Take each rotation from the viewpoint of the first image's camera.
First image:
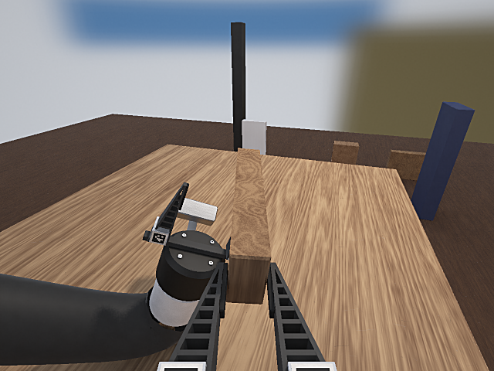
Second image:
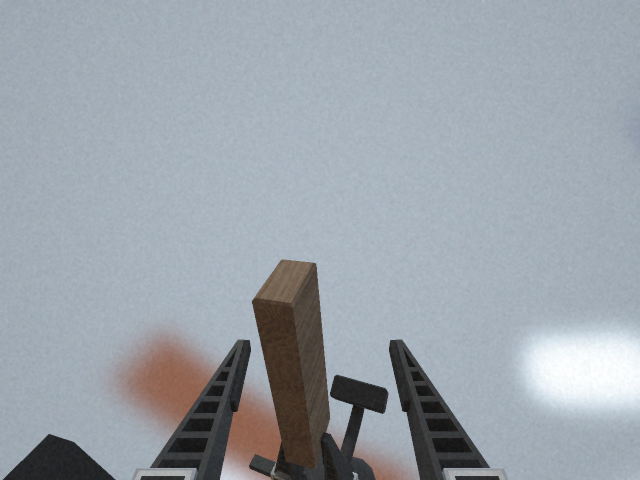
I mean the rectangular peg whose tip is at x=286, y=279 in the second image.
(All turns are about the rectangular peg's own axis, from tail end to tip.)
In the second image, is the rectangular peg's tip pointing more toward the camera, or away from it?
toward

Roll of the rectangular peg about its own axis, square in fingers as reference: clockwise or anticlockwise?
clockwise

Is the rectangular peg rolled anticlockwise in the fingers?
no
